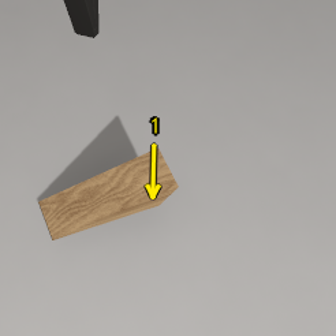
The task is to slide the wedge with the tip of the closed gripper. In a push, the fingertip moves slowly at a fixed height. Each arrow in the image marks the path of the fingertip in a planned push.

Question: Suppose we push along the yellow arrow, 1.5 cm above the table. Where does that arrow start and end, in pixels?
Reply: From [154, 145] to [152, 196]

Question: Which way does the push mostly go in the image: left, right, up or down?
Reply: down

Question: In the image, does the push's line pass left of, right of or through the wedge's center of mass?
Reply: Right of it

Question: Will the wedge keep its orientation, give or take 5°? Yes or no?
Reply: No
